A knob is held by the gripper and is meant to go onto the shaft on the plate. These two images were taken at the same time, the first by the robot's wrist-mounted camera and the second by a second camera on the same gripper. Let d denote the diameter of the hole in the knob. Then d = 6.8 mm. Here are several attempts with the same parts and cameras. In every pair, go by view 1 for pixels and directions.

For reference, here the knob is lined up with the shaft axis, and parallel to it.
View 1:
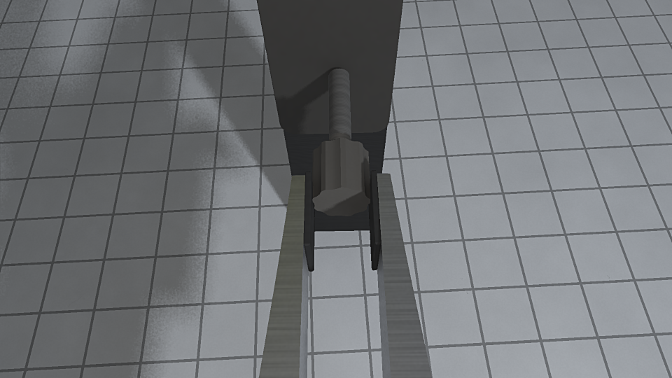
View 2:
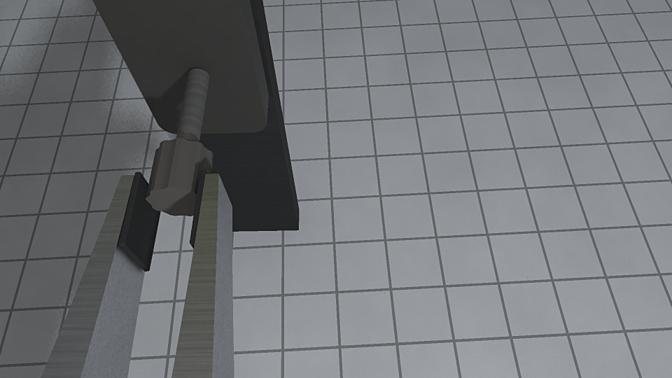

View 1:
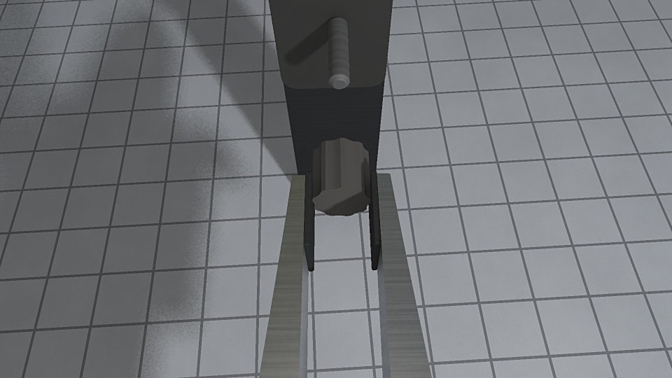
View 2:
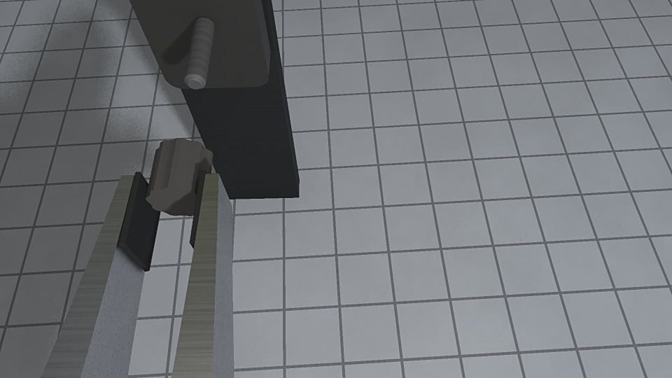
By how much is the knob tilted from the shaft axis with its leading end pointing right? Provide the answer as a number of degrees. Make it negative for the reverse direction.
0

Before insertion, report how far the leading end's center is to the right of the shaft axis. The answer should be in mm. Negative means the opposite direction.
0

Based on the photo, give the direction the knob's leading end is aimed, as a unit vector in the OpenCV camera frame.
[-0.01, -0.87, 0.50]

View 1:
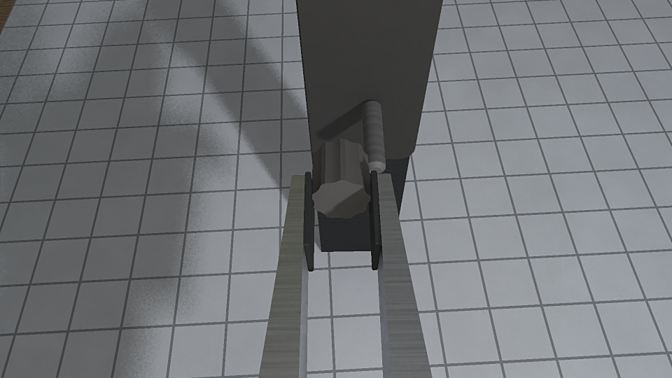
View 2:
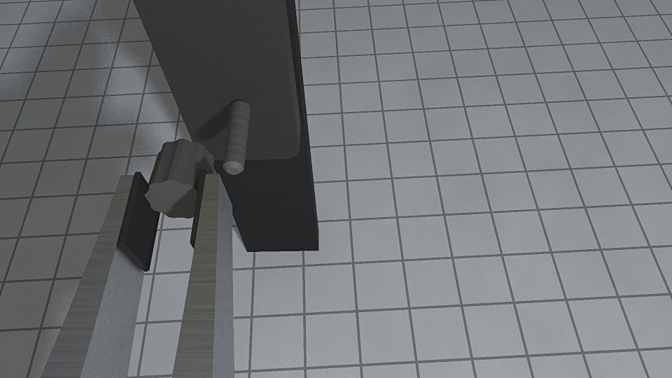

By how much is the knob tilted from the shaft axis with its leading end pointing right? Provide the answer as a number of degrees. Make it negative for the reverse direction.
0

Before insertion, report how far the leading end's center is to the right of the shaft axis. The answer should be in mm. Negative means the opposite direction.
-10

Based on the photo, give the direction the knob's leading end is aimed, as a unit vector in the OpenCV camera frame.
[0.00, -0.75, 0.66]

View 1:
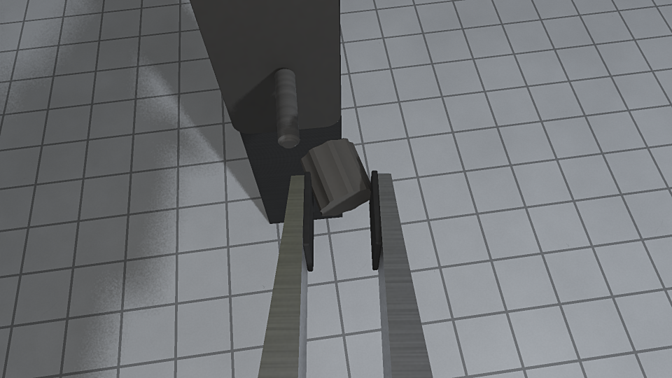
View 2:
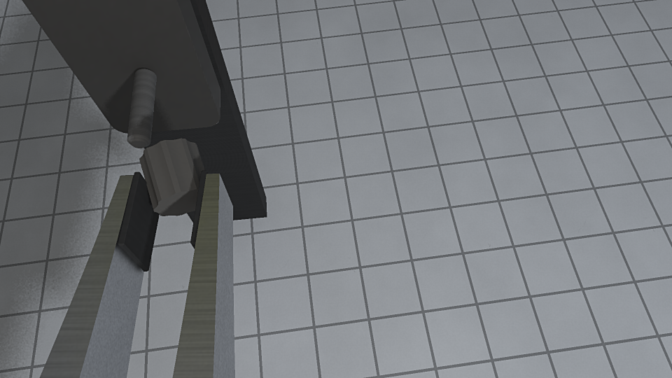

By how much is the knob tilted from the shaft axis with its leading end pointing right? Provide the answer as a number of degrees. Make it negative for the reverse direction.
-16

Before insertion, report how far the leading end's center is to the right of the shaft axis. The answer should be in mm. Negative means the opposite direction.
11

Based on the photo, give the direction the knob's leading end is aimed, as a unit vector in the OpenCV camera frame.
[-0.36, -0.88, 0.31]
